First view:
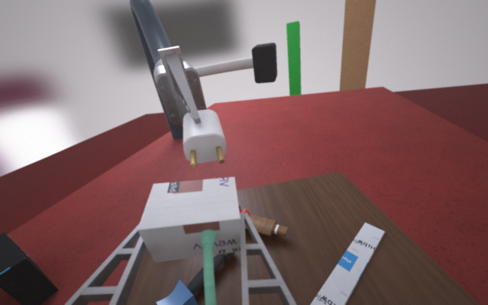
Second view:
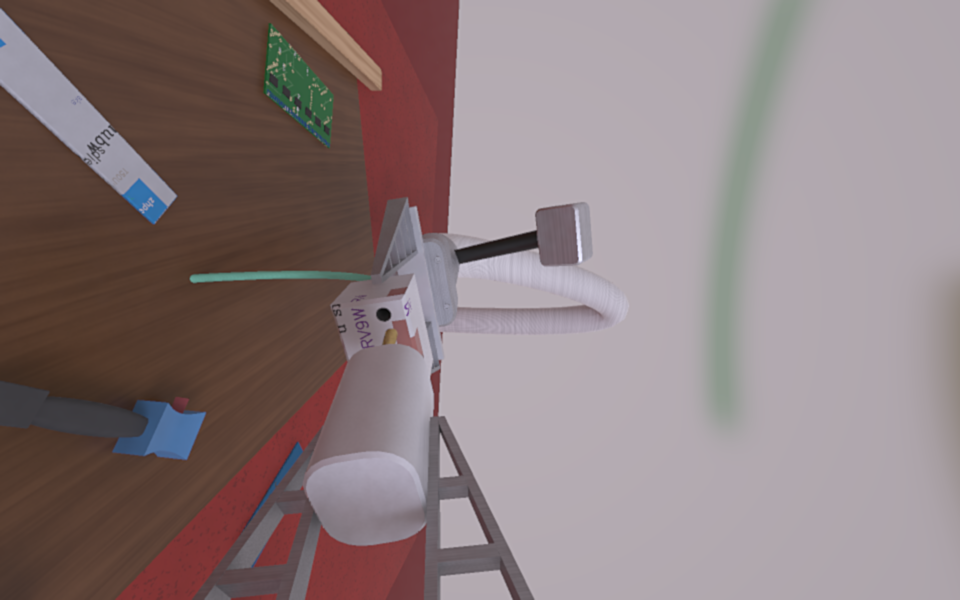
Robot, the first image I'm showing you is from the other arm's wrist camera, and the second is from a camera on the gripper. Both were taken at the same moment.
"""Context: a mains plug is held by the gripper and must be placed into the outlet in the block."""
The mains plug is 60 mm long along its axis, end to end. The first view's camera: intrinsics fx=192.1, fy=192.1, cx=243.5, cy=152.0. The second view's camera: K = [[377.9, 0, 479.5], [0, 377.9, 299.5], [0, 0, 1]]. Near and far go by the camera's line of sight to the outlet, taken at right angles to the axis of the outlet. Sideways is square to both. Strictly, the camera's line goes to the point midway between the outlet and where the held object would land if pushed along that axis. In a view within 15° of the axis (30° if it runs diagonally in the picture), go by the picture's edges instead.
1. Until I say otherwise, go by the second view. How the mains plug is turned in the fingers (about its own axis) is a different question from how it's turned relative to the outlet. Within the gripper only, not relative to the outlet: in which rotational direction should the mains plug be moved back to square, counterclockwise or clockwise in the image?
Clockwise
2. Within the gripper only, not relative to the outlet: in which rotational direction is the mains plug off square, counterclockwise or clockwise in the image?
Counterclockwise
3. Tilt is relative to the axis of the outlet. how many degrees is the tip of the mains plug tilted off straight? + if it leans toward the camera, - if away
+5°
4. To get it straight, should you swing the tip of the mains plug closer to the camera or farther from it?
farther
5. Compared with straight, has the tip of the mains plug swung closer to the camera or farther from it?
closer
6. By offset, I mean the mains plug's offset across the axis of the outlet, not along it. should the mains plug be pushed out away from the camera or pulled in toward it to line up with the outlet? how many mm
pushed out away from the camera, 3.2 mm
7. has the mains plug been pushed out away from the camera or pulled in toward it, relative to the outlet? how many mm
pulled in toward the camera, 3.2 mm
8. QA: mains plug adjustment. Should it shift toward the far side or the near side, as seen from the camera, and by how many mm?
Far side, 3.2 mm
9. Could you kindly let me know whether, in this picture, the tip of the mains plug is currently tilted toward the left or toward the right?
The tip is tilted toward the left.
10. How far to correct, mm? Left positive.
5.7 mm
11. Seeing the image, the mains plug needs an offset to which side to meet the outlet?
The left
